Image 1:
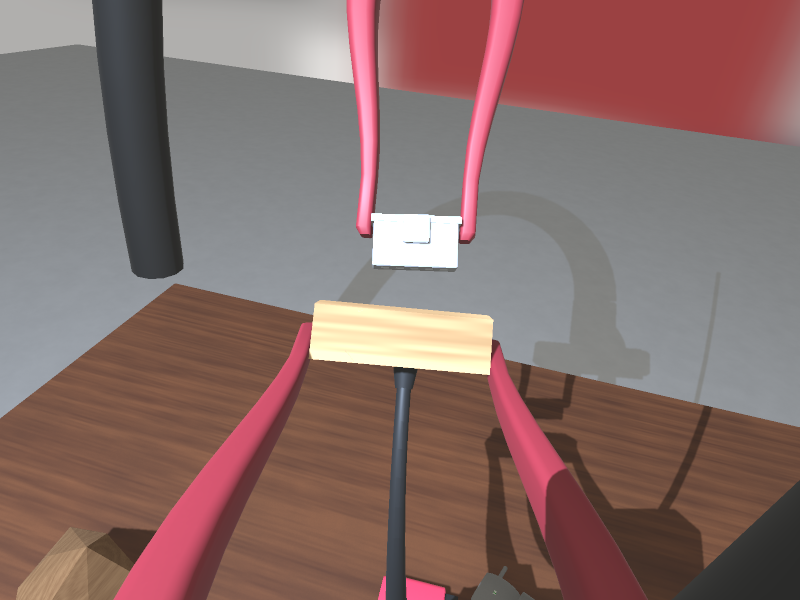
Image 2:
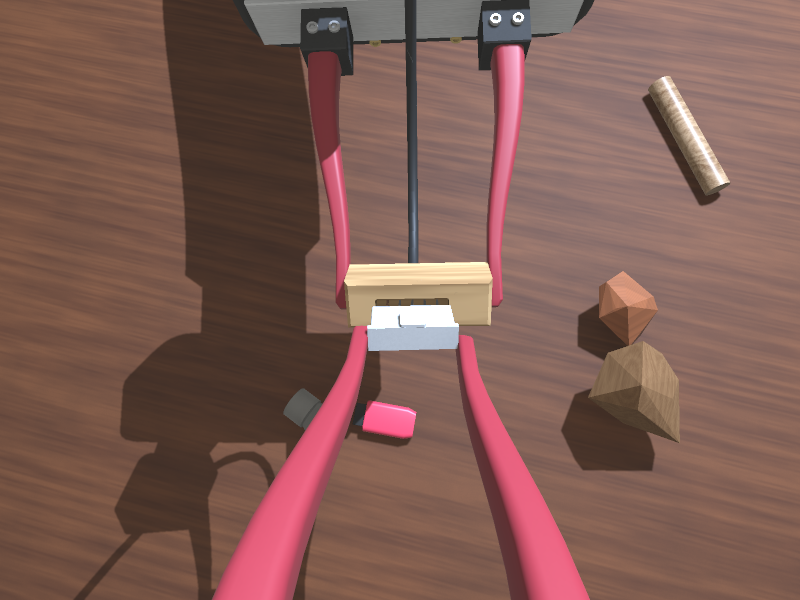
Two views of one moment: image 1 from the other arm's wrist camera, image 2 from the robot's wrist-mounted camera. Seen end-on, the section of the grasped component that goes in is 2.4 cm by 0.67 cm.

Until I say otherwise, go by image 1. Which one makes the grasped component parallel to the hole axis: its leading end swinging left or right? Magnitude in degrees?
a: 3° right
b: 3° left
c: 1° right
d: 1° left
b
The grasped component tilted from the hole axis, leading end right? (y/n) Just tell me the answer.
Yes
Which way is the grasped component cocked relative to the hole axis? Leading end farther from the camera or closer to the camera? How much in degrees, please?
0°
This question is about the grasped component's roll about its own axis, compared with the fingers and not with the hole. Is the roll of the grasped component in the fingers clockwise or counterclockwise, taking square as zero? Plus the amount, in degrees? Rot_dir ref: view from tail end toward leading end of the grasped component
Counterclockwise, 6°
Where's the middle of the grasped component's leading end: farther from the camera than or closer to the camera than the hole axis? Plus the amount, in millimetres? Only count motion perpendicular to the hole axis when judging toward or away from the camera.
Closer, 3.5 mm
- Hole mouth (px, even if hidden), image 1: [410, 311]
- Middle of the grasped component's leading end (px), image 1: [414, 268]
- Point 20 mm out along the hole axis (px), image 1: [416, 243]
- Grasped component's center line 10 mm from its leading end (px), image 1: [415, 234]
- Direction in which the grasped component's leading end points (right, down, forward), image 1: [-0.03, 0.99, -0.13]
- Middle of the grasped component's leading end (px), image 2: [411, 315]
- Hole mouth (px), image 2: [412, 308]
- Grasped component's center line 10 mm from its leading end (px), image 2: [412, 330]
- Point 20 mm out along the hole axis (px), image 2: [410, 338]
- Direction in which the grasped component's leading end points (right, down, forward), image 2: [-0.02, -0.42, 0.91]
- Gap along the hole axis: 11.9 mm
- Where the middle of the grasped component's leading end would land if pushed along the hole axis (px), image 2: [411, 298]
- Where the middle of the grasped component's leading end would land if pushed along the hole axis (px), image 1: [411, 310]
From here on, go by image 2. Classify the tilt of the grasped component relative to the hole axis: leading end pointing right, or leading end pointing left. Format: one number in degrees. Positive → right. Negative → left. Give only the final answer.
-3
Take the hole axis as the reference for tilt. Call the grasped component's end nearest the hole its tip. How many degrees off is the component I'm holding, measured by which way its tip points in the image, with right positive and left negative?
-3°
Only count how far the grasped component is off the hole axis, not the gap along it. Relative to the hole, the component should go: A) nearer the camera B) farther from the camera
B
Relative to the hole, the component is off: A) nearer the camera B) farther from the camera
A
